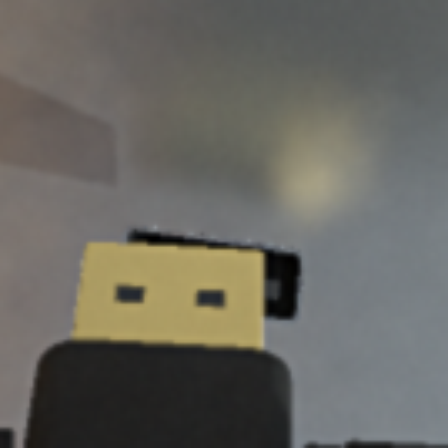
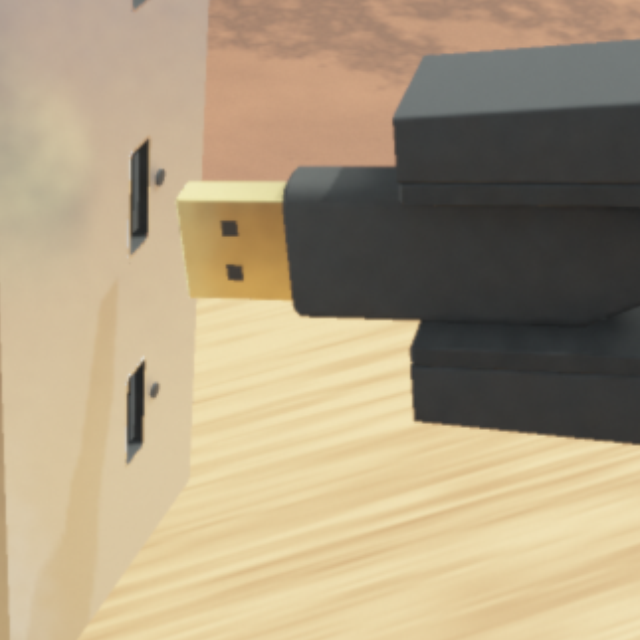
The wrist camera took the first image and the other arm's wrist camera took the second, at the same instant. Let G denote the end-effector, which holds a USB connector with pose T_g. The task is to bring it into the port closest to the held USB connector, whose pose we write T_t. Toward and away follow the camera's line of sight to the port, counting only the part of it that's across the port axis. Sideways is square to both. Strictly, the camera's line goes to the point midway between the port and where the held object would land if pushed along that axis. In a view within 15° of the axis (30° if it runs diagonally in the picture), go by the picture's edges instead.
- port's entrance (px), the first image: [211, 274]
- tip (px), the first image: [172, 273]
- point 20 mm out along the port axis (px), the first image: [153, 436]
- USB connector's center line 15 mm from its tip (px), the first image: [160, 422]
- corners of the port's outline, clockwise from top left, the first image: [127, 228], [302, 253], [295, 321], [122, 295]
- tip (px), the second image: [187, 240]
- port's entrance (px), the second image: [139, 197]
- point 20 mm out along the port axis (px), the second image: [310, 234]
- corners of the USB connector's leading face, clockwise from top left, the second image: [186, 180], [199, 279], [188, 298], [174, 199]
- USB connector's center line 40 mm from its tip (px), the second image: [570, 247]
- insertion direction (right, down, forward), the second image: [-0.89, -0.24, 0.39]
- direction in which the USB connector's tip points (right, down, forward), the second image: [-0.91, -0.05, 0.40]
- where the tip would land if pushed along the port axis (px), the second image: [124, 226]
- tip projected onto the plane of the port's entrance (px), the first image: [192, 221]

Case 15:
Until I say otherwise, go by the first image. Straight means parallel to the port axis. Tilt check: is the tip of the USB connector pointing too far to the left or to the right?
left

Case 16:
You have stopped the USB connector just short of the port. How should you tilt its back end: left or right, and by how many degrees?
Left, 10.5°

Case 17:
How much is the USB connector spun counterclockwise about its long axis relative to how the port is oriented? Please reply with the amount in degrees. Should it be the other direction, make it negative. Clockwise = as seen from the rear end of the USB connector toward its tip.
0.0

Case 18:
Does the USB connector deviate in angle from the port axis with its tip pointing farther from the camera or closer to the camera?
closer

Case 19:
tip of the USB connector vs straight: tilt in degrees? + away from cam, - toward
-3.1°

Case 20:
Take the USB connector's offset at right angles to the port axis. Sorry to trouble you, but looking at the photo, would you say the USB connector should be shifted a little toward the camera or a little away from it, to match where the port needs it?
away

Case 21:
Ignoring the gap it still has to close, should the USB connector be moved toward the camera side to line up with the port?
No

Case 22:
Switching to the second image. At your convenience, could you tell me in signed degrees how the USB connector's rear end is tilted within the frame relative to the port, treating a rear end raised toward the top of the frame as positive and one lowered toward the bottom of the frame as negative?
+10.9°

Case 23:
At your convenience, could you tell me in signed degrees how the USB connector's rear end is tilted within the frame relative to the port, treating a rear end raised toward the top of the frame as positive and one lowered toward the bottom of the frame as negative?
+10.9°
